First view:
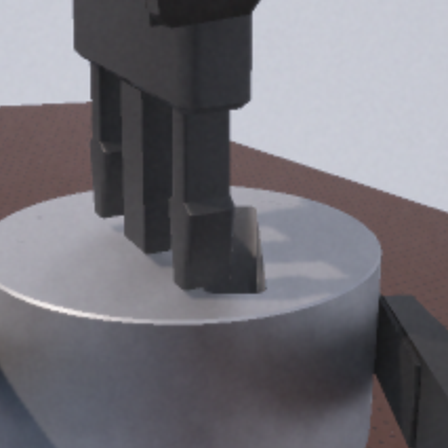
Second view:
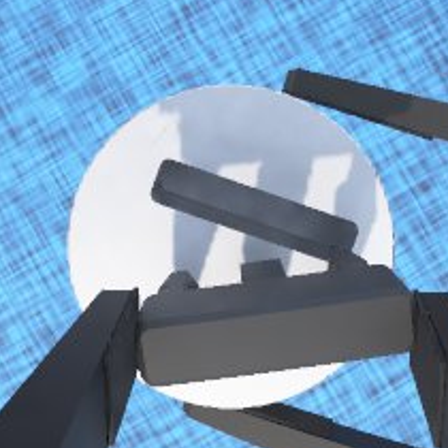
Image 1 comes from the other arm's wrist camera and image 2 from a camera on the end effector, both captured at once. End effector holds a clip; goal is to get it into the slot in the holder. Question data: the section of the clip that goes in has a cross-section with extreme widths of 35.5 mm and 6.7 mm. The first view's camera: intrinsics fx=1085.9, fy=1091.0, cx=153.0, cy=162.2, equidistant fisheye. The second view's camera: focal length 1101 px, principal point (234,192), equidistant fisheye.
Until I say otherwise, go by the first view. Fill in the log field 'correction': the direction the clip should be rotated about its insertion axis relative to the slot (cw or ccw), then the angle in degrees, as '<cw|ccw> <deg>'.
cw 26
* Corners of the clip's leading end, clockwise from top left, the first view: (93,211), (134,204), (231,281), (183,291)
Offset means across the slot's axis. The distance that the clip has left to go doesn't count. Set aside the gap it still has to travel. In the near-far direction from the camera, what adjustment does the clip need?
Move it farther from the camera.
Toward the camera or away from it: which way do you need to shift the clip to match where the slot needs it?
Away
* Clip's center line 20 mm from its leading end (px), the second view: (268,303)
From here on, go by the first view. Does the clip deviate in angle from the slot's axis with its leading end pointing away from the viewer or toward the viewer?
Away
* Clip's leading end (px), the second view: (261,279)
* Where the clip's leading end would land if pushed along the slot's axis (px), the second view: (261,277)
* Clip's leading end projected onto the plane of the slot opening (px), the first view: (156,256)
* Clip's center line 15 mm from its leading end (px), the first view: (155,139)
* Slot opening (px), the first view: (232,244)
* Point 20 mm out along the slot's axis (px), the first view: (233,107)
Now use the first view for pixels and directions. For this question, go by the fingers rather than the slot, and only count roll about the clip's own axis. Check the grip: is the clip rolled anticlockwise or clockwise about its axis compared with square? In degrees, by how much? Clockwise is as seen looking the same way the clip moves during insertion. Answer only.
8° anticlockwise
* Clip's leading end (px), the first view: (156,243)
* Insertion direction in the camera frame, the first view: [0.01, 0.97, 0.26]
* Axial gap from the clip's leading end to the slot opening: 1.9 mm
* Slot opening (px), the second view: (254,212)
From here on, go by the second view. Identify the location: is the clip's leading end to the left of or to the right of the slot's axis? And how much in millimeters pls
1.2 mm right
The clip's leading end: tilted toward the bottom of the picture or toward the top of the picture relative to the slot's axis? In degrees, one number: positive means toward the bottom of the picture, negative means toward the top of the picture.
-1
